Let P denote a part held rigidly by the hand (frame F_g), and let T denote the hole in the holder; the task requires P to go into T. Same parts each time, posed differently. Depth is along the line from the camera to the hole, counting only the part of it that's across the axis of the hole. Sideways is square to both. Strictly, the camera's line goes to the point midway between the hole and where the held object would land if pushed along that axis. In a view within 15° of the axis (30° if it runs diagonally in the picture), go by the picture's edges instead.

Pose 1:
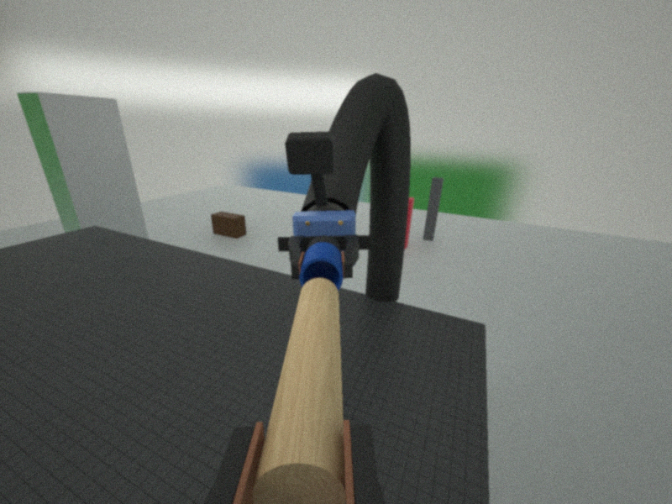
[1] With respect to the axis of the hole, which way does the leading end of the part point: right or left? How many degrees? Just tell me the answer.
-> 0.0 deg
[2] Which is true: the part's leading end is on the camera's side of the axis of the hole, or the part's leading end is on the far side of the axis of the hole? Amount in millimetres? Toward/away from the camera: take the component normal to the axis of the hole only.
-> 0.0 mm
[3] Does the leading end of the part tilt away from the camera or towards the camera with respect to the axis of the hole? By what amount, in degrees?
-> 0.0 deg
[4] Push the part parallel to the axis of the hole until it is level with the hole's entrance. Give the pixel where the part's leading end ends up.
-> [321, 278]

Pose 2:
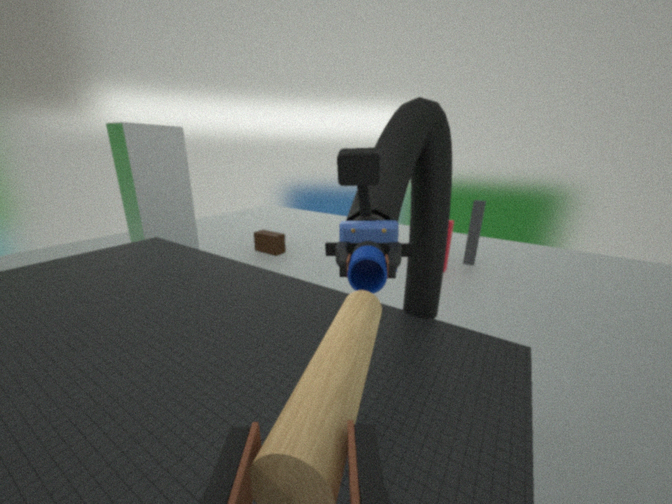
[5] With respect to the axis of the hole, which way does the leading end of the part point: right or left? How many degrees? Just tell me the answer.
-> Right, 7.5 deg
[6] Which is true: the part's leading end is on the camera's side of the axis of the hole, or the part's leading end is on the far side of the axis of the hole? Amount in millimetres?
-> Far side, 5.1 mm
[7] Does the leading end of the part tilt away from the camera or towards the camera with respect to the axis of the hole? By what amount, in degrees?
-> Towards, 0.3 deg
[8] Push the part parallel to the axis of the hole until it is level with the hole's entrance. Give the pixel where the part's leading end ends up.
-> [364, 281]

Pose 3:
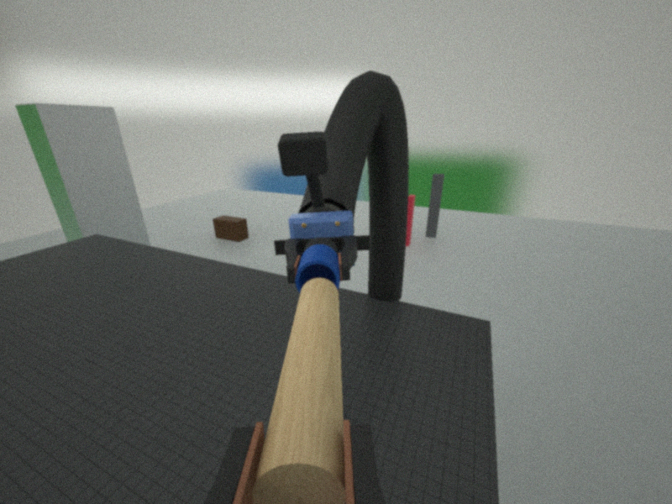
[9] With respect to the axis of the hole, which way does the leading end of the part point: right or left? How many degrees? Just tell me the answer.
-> 0.0 deg
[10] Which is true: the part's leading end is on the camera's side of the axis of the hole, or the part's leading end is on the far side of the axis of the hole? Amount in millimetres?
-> Camera's side, 0.6 mm
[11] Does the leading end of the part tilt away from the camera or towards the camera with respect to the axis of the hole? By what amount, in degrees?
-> 0.0 deg
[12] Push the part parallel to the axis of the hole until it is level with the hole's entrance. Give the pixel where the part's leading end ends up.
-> [320, 281]

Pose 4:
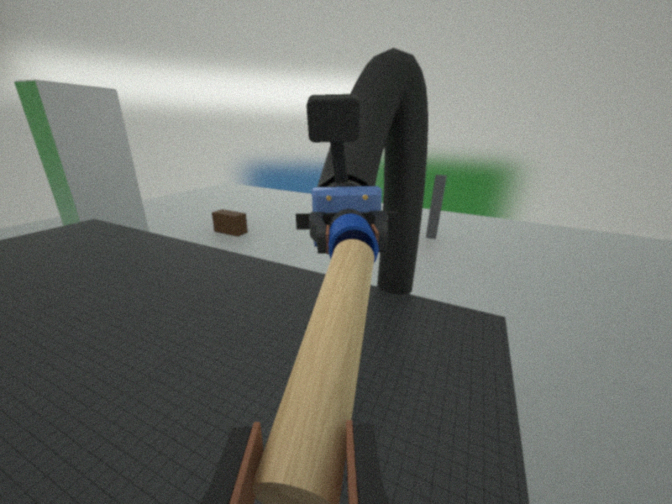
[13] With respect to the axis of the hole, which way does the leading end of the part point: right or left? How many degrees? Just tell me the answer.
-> Right, 14.2 deg
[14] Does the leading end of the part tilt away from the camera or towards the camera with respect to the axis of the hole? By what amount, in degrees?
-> Towards, 13.4 deg
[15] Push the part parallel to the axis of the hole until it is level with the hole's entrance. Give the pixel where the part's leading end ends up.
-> [352, 250]

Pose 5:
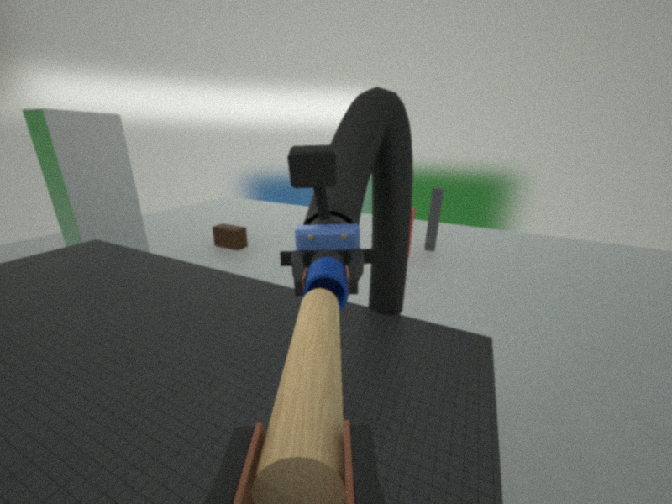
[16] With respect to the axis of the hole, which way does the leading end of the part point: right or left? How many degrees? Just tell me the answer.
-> Right, 0.2 deg
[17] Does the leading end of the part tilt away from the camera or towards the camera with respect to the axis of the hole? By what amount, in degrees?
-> Away, 2.1 deg
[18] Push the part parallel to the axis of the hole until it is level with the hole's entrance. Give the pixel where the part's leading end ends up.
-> [321, 294]

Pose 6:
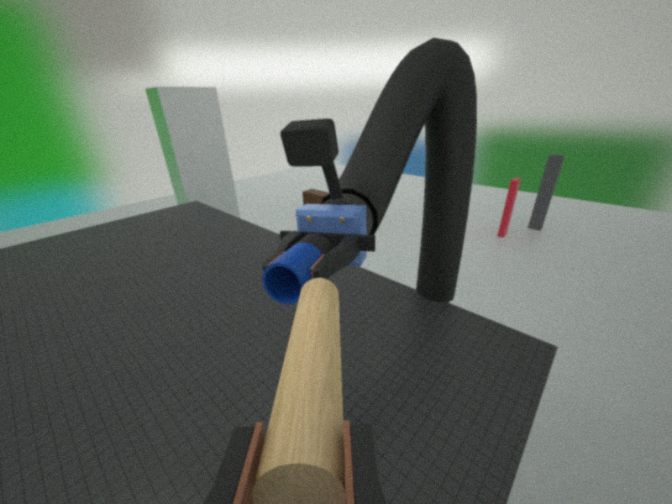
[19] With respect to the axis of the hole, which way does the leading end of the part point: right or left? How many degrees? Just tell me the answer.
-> Left, 11.4 deg
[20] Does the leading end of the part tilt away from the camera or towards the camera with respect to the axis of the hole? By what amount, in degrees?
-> Away, 14.6 deg
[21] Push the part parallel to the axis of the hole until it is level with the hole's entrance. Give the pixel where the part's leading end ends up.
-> [322, 290]

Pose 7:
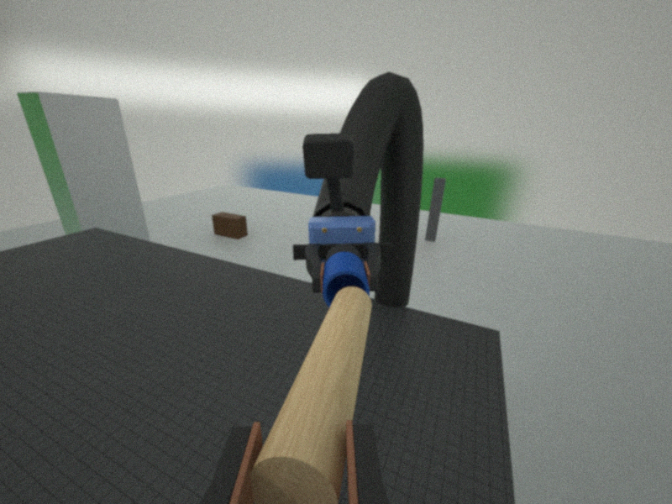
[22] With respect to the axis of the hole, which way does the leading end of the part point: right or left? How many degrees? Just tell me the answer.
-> Right, 10.8 deg
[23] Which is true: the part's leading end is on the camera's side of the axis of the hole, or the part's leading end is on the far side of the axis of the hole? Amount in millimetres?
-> Far side, 3.1 mm
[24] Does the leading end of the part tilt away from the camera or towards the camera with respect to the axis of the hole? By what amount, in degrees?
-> Away, 4.3 deg
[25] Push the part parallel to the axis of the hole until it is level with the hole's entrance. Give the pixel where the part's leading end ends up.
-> [351, 296]

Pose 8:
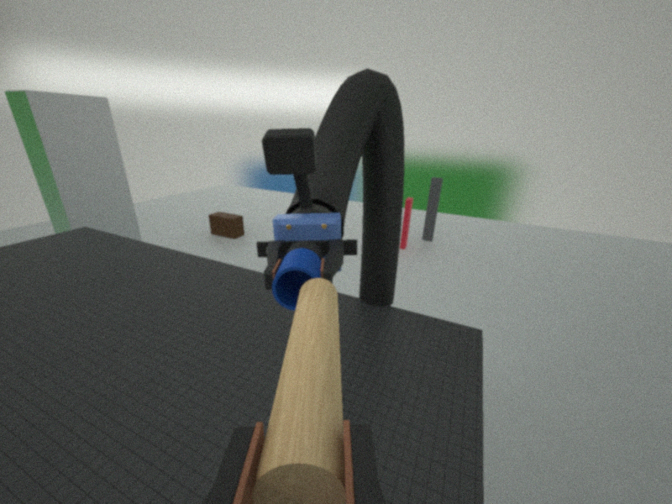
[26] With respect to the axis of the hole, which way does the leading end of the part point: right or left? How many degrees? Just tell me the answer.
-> Left, 0.3 deg
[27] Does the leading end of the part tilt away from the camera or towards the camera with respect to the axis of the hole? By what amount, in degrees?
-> Away, 0.1 deg
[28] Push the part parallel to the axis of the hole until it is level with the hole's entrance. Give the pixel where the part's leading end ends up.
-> [319, 290]
